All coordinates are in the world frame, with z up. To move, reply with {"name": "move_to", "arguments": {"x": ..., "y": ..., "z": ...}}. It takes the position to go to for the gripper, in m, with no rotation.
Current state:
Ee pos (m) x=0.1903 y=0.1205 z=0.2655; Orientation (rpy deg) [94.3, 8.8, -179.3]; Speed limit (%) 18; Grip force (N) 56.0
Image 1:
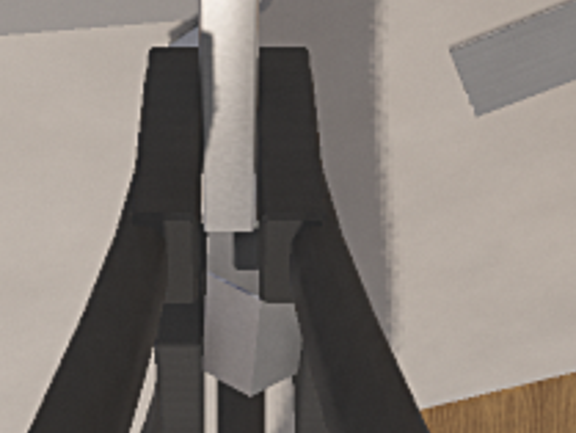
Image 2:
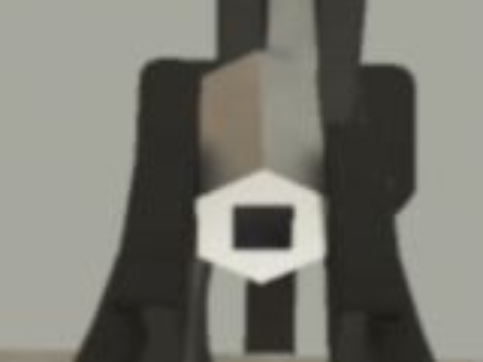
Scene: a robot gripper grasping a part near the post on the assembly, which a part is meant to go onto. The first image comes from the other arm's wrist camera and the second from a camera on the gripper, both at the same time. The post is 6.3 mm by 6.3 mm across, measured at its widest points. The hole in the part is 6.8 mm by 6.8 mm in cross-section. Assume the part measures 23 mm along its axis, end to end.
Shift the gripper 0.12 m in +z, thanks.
{"name": "move_to", "arguments": {"x": 0.1903, "y": 0.1205, "z": 0.3855}}
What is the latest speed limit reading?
18%
